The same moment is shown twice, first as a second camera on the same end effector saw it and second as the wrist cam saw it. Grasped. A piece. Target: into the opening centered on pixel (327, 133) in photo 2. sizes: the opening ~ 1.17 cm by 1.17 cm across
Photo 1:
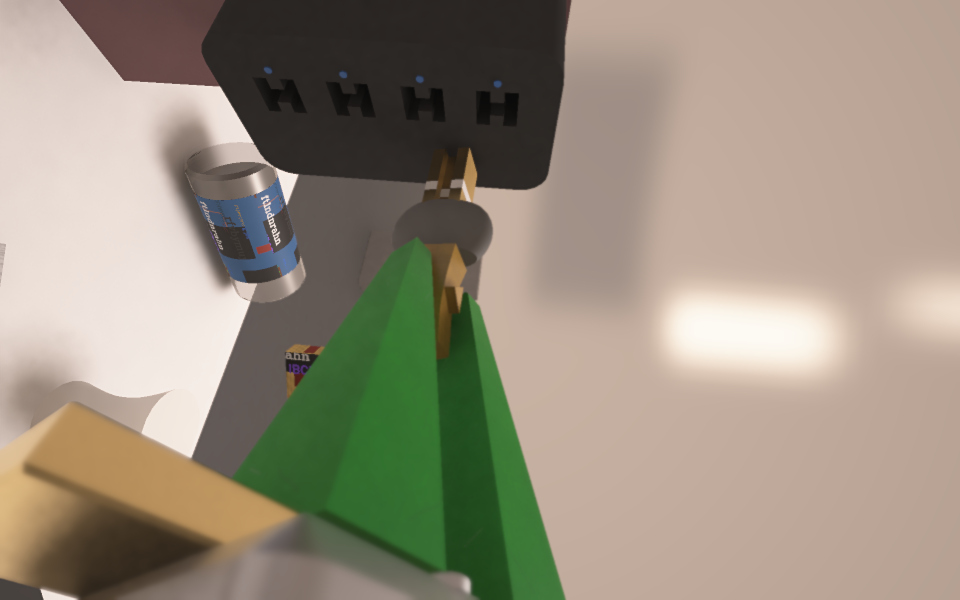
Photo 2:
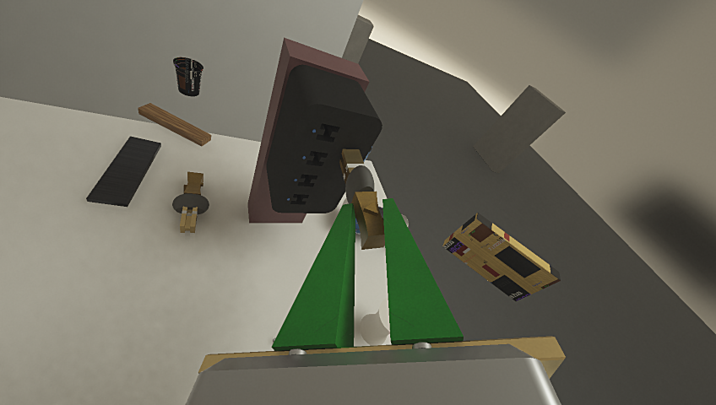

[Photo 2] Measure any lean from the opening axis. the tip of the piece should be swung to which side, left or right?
left
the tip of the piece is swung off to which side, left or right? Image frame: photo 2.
right
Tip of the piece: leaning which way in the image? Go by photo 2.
Right
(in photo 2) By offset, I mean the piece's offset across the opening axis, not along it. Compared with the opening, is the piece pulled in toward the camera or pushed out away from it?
Pushed out
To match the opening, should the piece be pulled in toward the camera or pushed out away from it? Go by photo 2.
Pulled in
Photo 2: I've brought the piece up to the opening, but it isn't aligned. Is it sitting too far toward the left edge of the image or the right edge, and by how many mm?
The right edge, 7.4 mm
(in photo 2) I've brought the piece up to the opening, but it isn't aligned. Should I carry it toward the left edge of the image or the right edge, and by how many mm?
The left edge, 7.4 mm
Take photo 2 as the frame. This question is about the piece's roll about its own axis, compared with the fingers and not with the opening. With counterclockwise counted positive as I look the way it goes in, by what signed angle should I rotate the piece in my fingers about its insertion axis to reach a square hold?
25.3°
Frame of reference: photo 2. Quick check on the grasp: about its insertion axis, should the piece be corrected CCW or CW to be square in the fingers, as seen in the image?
CCW
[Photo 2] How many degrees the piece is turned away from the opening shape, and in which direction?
11.5° counterclockwise
